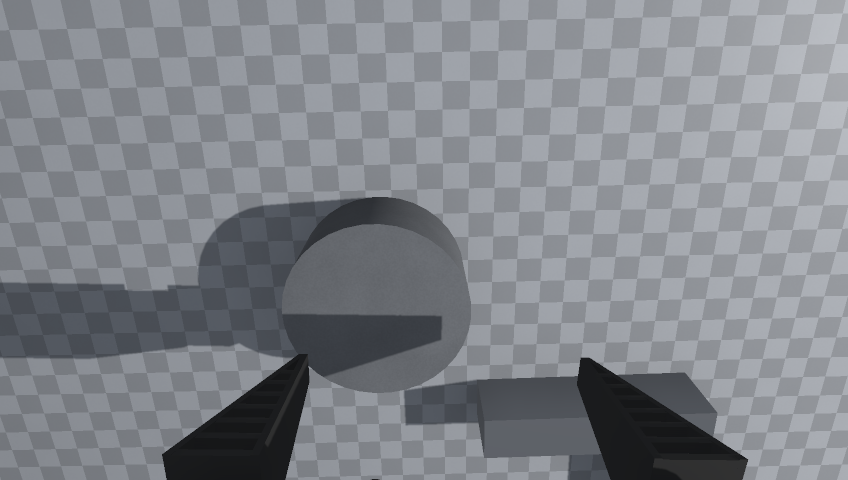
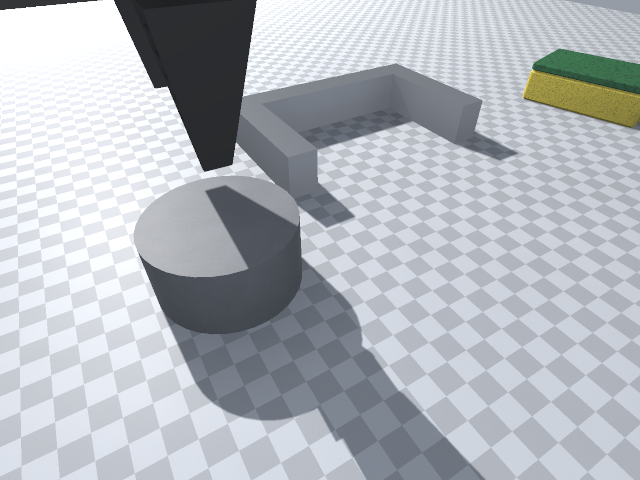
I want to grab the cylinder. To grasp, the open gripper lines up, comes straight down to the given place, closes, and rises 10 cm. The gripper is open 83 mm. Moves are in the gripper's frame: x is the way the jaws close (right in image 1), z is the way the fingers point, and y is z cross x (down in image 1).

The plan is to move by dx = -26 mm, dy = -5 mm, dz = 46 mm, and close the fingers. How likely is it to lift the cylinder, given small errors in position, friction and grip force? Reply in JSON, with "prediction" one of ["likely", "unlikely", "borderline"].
{"prediction": "likely"}

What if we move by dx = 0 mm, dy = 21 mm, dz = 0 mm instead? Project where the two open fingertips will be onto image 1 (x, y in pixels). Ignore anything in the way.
[312, 423] and [570, 426]

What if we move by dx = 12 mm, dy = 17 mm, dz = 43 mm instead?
[363, 342] and [574, 345]

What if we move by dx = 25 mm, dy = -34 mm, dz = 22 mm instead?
[394, 238] and [648, 242]

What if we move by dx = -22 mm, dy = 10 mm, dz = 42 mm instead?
[272, 327] and [488, 330]

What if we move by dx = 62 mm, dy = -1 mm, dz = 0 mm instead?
[512, 367] and [778, 370]

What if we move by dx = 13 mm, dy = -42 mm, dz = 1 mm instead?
[349, 238] and [642, 243]

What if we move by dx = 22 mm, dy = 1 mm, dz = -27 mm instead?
[372, 430] and [688, 433]
